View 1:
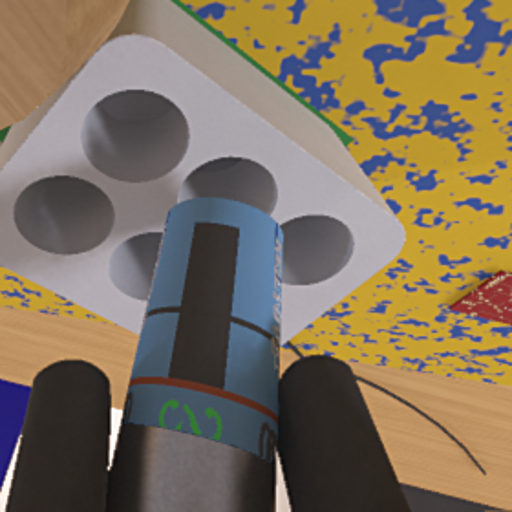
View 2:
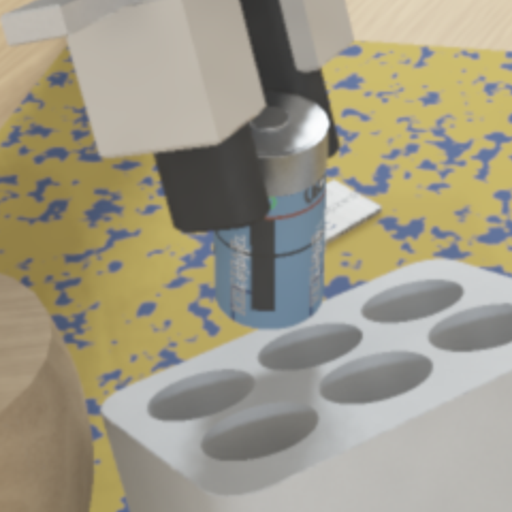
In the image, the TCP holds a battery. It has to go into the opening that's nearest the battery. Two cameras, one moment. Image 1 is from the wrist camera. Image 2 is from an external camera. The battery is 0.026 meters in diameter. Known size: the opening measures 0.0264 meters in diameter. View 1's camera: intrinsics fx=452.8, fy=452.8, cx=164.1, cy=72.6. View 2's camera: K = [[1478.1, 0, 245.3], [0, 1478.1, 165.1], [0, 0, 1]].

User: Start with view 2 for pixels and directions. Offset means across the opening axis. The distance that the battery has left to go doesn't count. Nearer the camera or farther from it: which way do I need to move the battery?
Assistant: Farther from it.
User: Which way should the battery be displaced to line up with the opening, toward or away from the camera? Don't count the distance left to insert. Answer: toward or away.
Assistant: away
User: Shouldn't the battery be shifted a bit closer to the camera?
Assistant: No
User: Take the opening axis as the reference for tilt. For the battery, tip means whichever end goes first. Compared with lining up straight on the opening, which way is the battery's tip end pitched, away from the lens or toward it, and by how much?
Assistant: Away from the lens, 22°
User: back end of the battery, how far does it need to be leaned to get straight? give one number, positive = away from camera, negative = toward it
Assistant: +22°
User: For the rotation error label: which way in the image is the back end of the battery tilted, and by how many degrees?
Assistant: Right, 11°
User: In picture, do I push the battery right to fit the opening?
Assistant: Yes
